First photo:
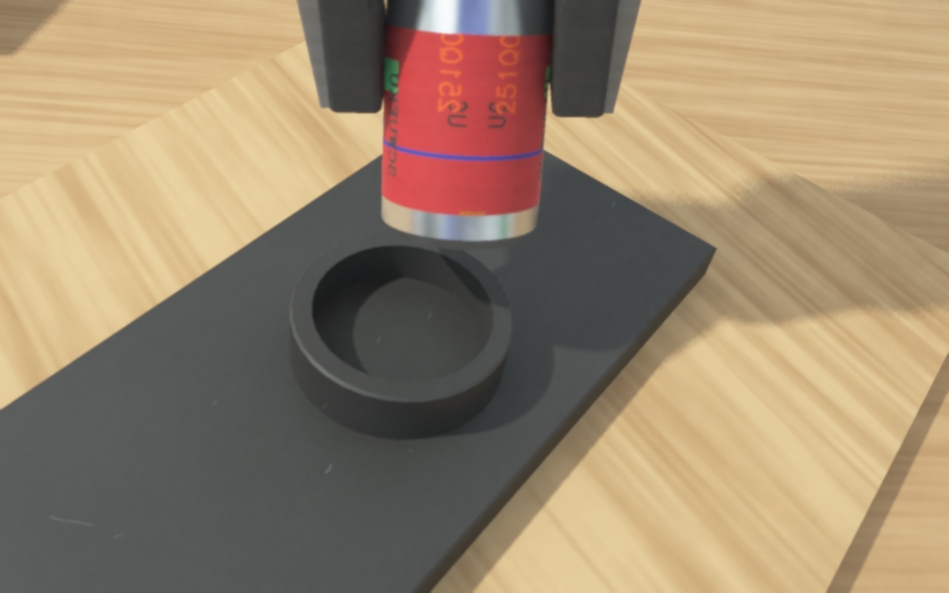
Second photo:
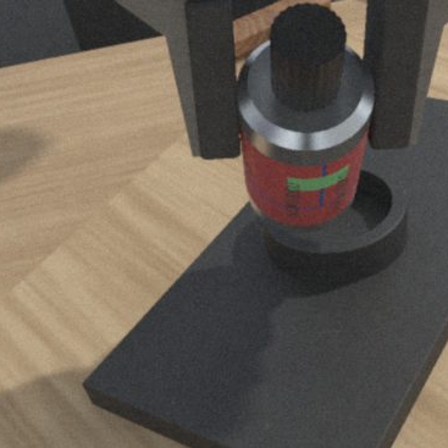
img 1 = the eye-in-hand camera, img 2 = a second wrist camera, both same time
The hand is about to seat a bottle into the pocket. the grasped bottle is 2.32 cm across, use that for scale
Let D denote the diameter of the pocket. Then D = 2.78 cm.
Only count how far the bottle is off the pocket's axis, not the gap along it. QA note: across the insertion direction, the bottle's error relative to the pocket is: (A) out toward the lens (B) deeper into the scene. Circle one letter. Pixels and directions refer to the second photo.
A

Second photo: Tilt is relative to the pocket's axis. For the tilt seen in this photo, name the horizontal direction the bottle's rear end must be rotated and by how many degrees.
Left, 6°

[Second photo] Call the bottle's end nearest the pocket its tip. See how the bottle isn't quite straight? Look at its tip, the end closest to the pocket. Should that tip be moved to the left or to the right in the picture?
Right

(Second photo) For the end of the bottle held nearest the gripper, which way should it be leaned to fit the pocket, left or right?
left

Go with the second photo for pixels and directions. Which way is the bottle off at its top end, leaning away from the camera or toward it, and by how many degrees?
Toward the camera, 27°

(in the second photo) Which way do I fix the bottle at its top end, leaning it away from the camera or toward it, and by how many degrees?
Away from the camera, 27°

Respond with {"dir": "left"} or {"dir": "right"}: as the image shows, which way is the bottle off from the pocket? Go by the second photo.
{"dir": "left"}

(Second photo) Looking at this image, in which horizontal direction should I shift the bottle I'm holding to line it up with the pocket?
To the right.

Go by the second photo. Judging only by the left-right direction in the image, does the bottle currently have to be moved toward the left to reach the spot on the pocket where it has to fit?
No
